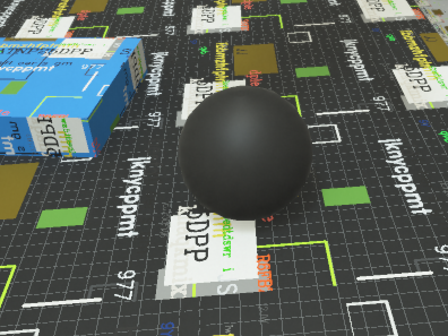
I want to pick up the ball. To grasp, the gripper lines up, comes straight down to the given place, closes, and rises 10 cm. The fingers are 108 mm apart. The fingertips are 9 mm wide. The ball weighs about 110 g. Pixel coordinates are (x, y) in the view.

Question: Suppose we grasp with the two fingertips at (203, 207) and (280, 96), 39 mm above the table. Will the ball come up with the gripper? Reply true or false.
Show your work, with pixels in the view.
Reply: Way in: clear.
The fingers overlap it by 31 mm from their tips.
Width at the pads: 68 mm
Once gripped, the pads press on it about 10° from head-on.
Weight: about 110 g
Center of mass: (245, 153), 1 mm horizontally from the middle of where it's gripped
The pads can hold that.
Answer: true
